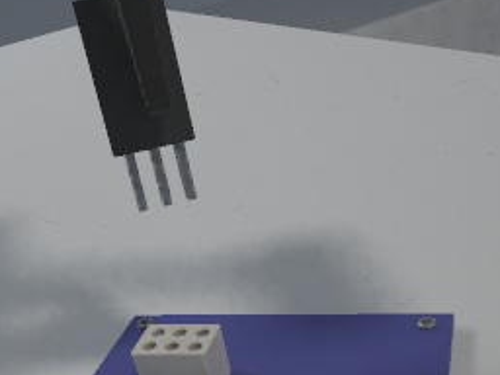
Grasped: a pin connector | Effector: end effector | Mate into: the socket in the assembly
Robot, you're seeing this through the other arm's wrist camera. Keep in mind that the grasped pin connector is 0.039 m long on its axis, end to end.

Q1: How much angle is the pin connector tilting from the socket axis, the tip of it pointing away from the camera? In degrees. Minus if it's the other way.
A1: -16
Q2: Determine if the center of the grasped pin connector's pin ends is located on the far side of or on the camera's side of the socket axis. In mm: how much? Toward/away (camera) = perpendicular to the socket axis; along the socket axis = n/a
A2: 13.8 mm to the far side
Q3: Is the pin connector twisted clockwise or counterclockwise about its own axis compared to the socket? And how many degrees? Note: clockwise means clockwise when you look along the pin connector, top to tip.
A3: 29 degrees counterclockwise
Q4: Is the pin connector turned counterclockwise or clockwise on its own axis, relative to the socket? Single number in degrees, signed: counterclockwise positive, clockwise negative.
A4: 29
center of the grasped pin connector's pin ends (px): (167, 203)
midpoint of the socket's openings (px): (176, 338)
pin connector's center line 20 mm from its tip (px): (142, 102)
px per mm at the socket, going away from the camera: 2.5
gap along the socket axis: 23.5 mm
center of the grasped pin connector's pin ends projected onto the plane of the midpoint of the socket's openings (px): (192, 301)
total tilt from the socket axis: 16 degrees
